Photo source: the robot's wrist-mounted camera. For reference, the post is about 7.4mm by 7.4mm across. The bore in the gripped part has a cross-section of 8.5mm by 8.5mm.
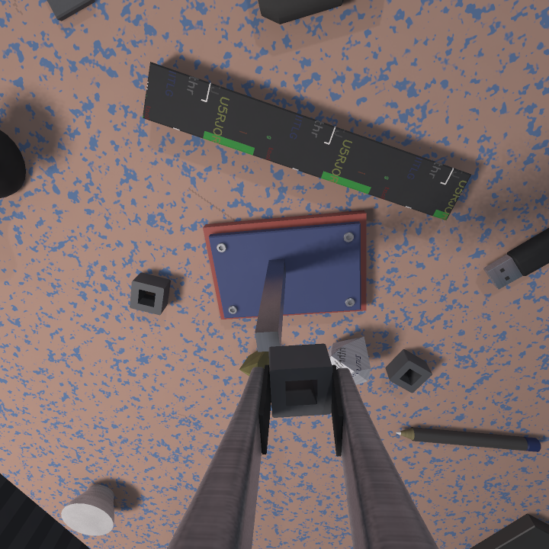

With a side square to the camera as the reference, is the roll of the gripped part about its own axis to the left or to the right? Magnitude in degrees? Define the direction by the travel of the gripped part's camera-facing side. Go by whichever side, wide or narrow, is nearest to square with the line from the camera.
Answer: right, 7°
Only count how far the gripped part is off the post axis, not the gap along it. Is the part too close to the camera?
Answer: No.
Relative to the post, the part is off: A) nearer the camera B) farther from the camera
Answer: B
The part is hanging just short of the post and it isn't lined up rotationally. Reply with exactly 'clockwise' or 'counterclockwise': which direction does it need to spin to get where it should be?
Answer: counterclockwise
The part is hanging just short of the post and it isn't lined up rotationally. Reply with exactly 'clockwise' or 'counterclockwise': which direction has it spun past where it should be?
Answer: clockwise
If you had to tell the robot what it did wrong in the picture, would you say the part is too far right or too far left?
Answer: I'd say it's too far right.
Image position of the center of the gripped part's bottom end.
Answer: (297, 367)
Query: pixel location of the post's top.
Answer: (267, 341)
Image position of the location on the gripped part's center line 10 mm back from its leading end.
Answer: (301, 391)
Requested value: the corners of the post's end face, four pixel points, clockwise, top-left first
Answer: (254, 332), (278, 331), (280, 350), (257, 351)
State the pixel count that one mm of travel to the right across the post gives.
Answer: 3.1
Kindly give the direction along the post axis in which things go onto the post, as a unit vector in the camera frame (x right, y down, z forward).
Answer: [0.06, -0.42, 0.91]
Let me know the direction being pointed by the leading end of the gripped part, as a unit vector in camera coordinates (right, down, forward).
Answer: [-0.04, -0.40, 0.91]
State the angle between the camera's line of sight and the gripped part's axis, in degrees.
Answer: 39°
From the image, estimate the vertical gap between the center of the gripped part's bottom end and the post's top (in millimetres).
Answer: 10 mm
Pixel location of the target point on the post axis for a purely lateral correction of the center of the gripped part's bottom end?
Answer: (265, 362)
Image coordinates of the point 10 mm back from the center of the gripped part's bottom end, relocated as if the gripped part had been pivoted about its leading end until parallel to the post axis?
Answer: (297, 392)
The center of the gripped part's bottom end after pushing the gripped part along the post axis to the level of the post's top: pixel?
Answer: (297, 346)
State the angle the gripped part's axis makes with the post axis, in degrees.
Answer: 6°
